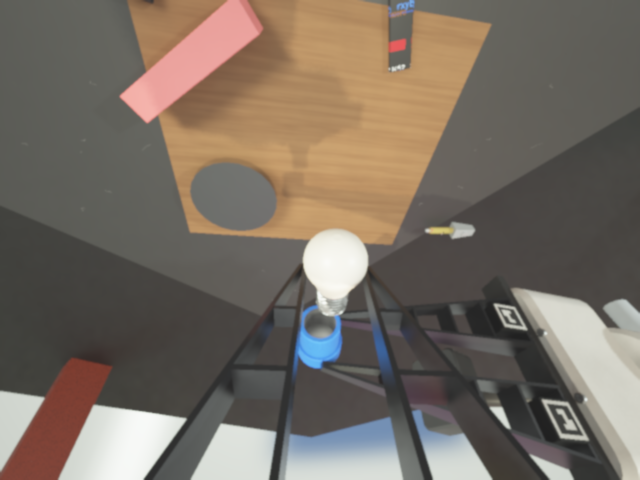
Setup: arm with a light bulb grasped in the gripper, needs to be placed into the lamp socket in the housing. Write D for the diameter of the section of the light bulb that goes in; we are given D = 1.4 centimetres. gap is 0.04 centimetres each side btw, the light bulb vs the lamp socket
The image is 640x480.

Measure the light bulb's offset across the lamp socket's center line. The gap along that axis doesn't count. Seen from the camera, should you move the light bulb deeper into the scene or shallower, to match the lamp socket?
Shallower
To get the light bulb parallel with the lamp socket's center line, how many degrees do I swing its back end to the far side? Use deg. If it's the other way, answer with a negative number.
0
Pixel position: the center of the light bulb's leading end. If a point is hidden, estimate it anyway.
(331, 303)
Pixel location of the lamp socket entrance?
(319, 322)
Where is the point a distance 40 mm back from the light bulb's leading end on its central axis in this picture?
(337, 240)
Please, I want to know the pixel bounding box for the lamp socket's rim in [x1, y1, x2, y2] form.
[303, 308, 336, 338]
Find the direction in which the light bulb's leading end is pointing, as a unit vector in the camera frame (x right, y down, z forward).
[-0.02, 0.72, 0.69]
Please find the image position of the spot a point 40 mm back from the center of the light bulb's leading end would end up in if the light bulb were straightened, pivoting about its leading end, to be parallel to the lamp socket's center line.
(337, 240)
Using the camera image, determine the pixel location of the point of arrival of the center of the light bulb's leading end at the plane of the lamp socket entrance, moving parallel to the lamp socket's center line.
(331, 307)
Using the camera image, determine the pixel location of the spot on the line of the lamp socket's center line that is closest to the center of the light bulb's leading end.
(320, 318)
